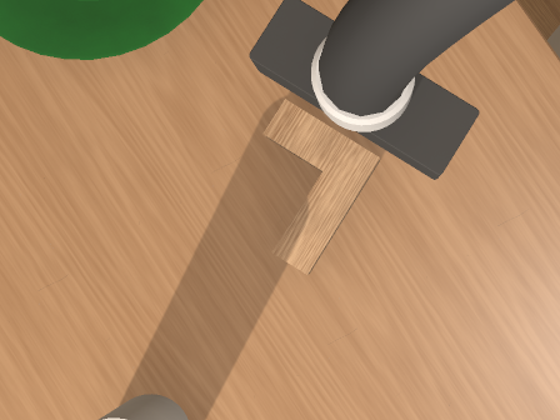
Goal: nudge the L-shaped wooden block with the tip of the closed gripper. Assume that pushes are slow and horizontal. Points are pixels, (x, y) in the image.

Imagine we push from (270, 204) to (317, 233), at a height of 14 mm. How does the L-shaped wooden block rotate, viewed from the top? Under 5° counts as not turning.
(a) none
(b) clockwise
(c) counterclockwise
c
